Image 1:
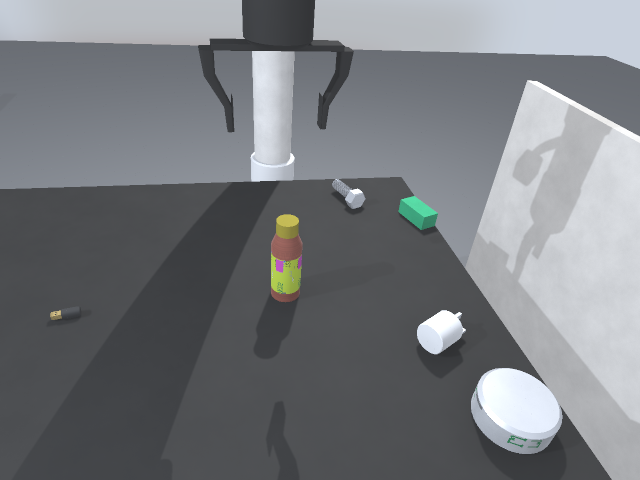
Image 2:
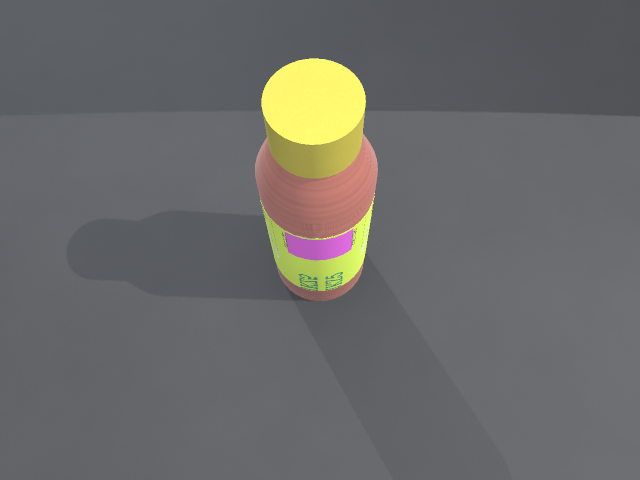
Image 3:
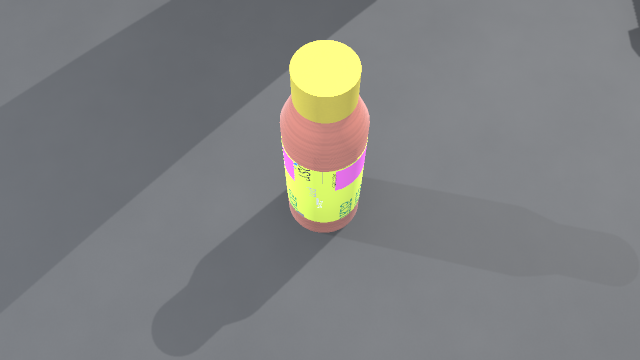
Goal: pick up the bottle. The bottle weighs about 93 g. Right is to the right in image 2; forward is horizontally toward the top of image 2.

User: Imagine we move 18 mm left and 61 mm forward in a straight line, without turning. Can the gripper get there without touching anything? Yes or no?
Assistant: Yes
